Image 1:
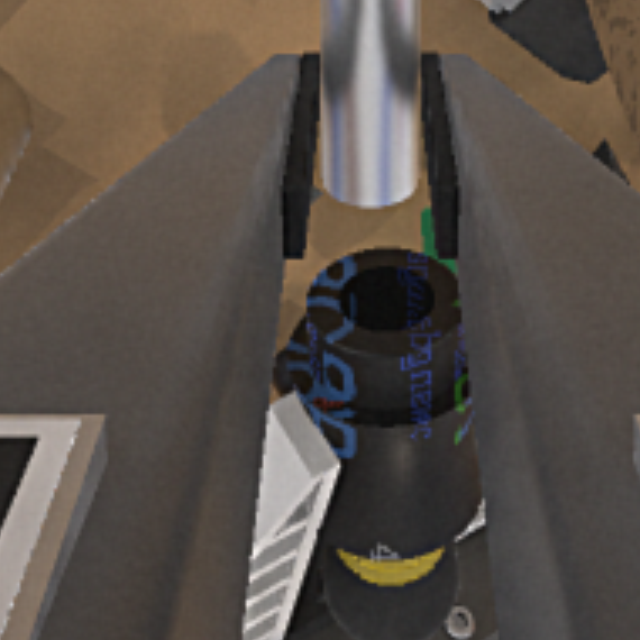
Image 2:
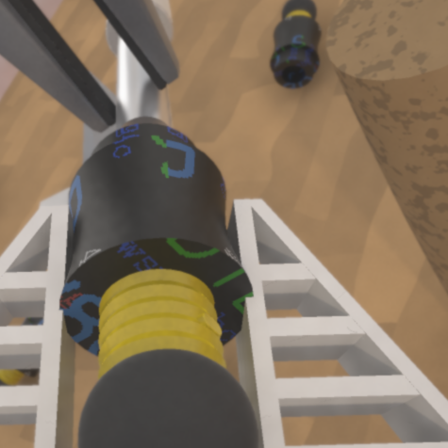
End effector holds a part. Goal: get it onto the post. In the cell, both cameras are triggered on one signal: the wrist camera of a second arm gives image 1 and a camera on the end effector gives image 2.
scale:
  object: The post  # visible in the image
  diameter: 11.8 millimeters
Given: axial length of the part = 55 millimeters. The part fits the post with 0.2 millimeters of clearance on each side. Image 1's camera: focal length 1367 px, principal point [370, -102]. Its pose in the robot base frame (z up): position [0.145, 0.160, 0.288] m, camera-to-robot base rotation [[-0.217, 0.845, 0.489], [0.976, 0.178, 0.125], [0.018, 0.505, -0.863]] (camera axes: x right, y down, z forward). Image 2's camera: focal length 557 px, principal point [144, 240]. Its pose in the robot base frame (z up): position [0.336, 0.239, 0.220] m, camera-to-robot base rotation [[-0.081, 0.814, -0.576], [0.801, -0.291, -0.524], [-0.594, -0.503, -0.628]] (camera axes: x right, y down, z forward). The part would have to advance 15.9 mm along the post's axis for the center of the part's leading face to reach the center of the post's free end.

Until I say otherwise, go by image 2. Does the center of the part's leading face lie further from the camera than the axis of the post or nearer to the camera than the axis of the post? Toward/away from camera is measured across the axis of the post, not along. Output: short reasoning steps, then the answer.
Image 2: leading end at [145, 173], post at [145, 142]
Image 1: leading end at [386, 298], post at [370, 178]
Let g be the gap along the axis, d the offset away from image 2's camera, and s the offset to the right in image 2
s ≈ -0.3 mm
In image 2 it looks 5.3 mm out along the axis: 0.53 g + 0.85 d = 5.3
In image 1 it looks 14.8 mm out along the axis: 0.82 g - 0.47 d - 0.34 s = 14.8
Solving: g = 15.8 mm, d = -3.6 mm
So: nearer
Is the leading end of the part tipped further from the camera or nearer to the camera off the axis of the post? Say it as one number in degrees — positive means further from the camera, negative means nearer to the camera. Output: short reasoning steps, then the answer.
If it were straight, the part would be seen about 35° from end-on
It's seen about 35° from end-on
Its back end leans 35 - 35 = 0°
So: 0
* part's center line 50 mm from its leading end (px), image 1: [391, 578]
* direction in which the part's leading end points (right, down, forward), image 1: [-0.02, -0.91, -0.42]
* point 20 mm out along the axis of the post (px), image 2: [148, 205]
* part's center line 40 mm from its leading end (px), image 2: [161, 366]
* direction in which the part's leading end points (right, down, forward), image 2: [-0.05, -0.67, 0.74]
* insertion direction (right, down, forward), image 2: [-0.03, -0.67, 0.74]
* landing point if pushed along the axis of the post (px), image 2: [142, 126]
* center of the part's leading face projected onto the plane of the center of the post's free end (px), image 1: [386, 193]
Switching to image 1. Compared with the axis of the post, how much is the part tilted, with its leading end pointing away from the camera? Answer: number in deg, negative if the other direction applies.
-1
